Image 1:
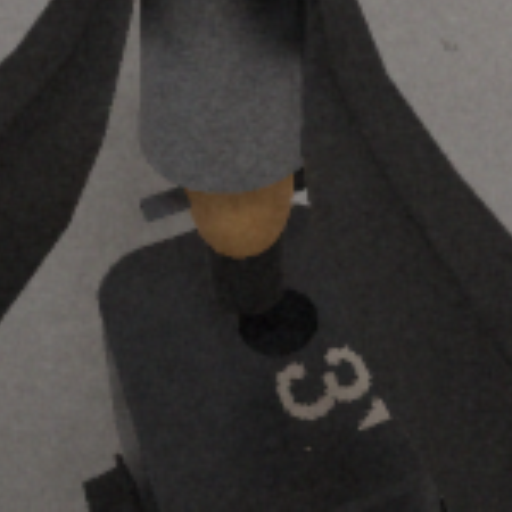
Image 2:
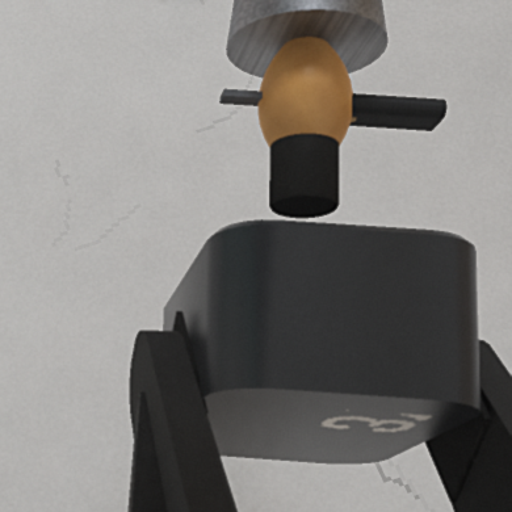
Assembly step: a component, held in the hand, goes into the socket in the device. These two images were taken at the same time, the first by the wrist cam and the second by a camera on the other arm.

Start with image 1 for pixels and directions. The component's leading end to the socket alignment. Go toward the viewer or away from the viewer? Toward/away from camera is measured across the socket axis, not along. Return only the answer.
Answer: away

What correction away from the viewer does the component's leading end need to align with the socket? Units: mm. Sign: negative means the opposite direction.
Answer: 3.0
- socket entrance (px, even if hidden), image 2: [327, 287]
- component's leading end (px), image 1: [248, 285]
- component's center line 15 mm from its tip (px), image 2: [305, 76]
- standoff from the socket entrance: 7.9 mm
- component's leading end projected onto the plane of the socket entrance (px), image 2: [303, 279]
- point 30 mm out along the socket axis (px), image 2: [327, 27]
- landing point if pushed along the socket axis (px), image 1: [255, 351]
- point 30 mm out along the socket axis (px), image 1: [254, 60]
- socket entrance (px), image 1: [278, 321]
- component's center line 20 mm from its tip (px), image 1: [232, 105]
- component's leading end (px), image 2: [303, 207]

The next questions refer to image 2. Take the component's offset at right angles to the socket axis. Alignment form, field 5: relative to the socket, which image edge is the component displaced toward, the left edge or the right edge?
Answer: Left edge

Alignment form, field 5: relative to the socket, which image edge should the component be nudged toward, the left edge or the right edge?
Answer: Right edge
